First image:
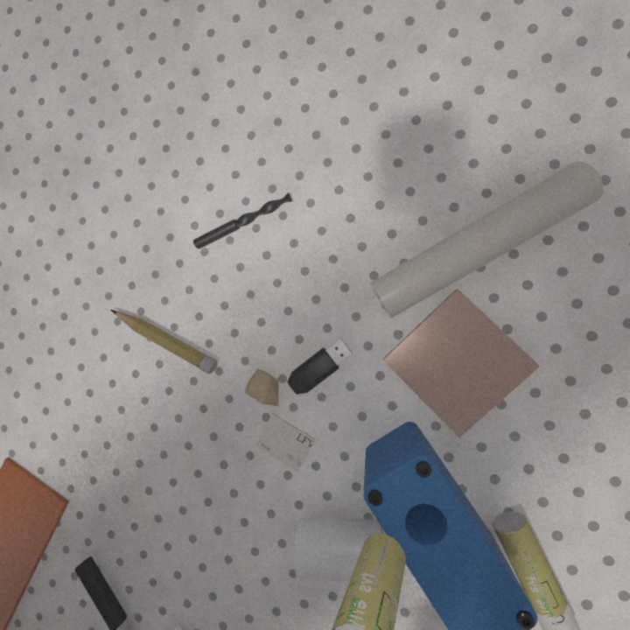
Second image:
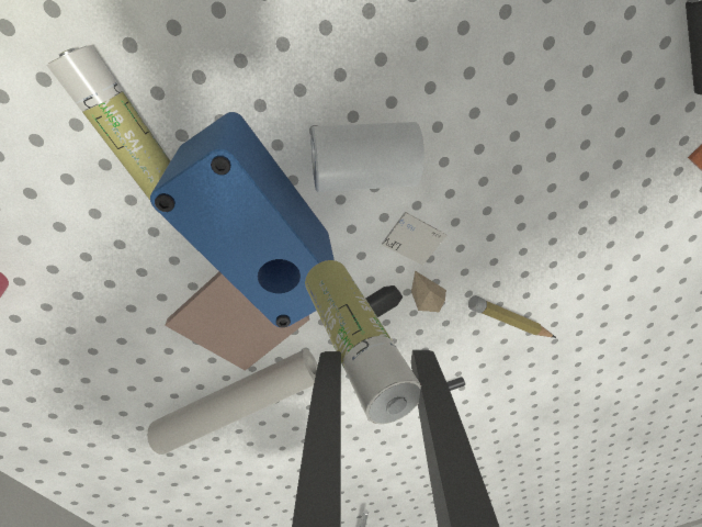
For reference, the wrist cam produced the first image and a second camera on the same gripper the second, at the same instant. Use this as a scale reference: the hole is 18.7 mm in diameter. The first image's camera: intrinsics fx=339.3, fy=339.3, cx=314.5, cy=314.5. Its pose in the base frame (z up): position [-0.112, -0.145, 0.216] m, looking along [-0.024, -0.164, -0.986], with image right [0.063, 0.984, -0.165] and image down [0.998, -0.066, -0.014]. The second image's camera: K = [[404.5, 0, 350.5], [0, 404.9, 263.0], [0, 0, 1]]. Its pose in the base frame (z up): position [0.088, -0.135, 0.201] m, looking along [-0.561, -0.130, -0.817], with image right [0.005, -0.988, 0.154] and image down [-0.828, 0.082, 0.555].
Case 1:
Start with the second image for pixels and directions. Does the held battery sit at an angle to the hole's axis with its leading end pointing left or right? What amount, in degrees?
left, 12°
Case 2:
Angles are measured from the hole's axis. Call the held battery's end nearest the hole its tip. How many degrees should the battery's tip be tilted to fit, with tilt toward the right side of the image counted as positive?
12°
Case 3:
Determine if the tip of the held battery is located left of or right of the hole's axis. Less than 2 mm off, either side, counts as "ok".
right
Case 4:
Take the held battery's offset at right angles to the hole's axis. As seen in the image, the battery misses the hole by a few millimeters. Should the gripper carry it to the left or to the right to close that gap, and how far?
To the left, 19.8 mm
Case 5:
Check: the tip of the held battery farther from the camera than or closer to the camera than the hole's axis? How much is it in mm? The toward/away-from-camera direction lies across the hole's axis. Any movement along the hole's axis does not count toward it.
closer, 5.8 mm
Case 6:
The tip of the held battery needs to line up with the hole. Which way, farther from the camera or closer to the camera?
farther
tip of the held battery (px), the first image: (383, 554)
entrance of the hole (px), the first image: (426, 524)
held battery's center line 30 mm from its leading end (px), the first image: (368, 612)
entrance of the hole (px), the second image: (279, 276)
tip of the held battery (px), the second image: (326, 278)
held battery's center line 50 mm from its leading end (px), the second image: (374, 366)
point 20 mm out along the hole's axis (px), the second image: (279, 305)
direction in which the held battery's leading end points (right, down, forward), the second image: [-0.36, -0.53, 0.77]
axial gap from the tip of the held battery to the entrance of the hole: 12.6 mm
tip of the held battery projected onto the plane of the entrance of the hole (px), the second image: (323, 261)
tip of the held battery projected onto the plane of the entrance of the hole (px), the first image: (382, 536)
